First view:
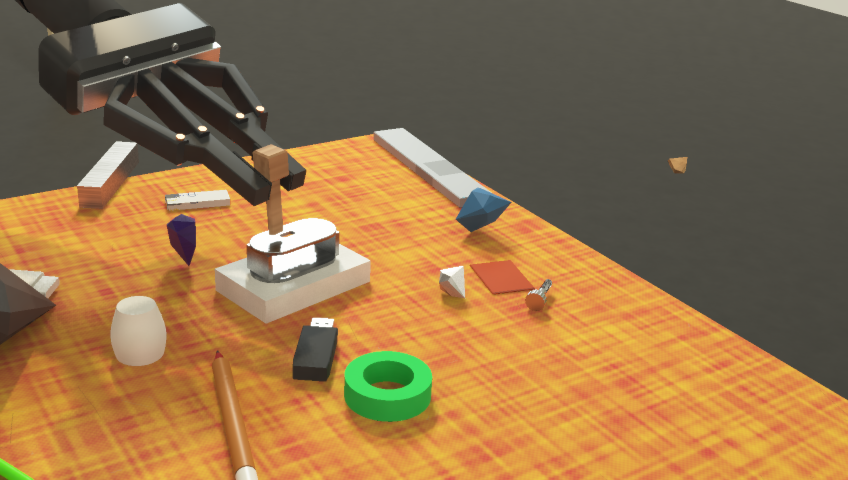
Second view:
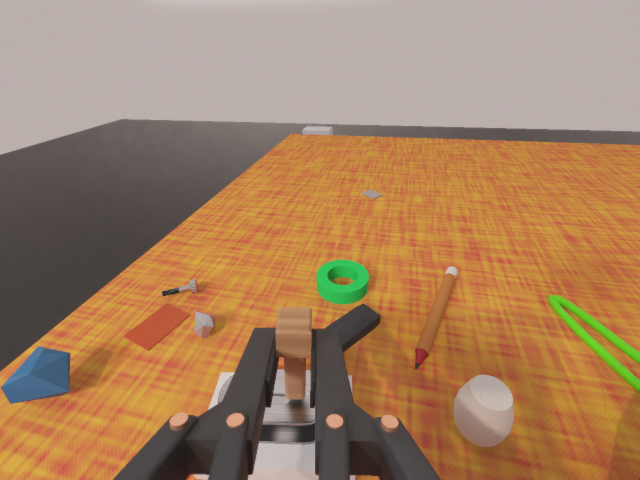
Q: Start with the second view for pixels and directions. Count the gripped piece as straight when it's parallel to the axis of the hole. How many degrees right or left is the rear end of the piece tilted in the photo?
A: 4° right.
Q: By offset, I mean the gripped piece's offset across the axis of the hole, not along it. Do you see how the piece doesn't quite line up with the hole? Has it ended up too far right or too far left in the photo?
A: It's ended up too far right.
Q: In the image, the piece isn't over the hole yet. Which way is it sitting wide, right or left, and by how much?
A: Right, 8.0 mm
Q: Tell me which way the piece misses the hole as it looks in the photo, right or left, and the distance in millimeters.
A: Right, 8.0 millimeters
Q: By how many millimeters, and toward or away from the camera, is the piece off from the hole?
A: 2.2 mm toward the camera.
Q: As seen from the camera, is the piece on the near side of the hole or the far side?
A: near
